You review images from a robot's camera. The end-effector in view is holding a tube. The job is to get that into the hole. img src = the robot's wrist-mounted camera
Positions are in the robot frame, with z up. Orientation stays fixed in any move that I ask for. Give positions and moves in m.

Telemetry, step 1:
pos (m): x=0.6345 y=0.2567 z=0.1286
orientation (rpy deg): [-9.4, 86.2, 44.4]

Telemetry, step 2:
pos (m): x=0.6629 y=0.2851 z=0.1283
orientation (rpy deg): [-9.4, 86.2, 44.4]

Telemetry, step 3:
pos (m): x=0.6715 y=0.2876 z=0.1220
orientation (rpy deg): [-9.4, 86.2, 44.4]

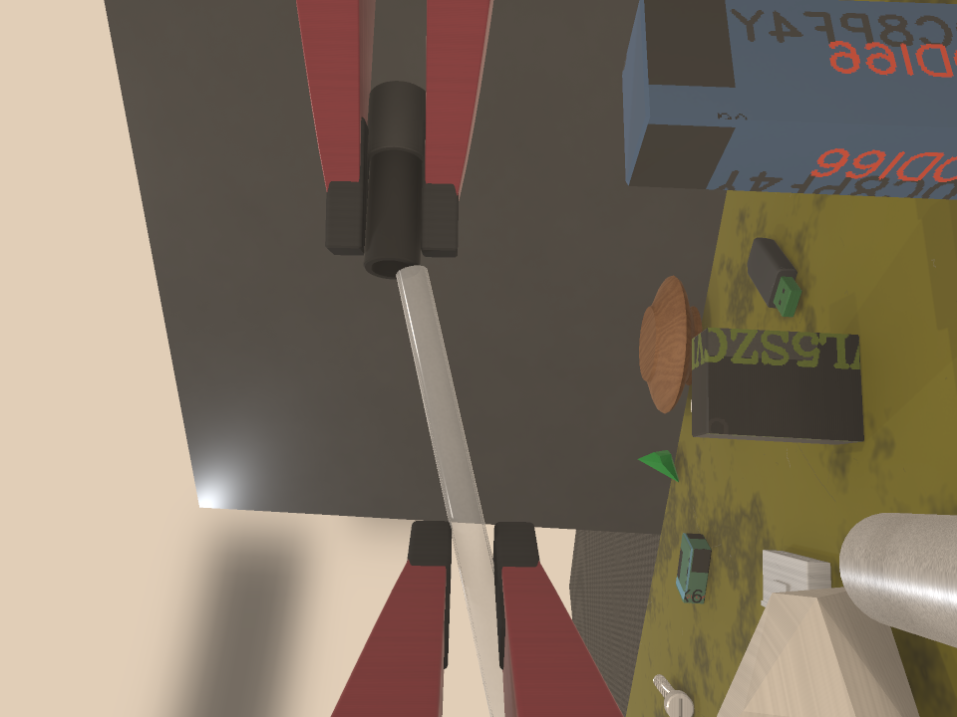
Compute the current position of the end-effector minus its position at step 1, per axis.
x=0.0370 y=0.0309 z=-0.0066
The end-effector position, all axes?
x=0.6715 y=0.2876 z=0.1220
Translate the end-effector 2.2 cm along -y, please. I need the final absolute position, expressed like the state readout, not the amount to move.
x=0.6715 y=0.2656 z=0.1220
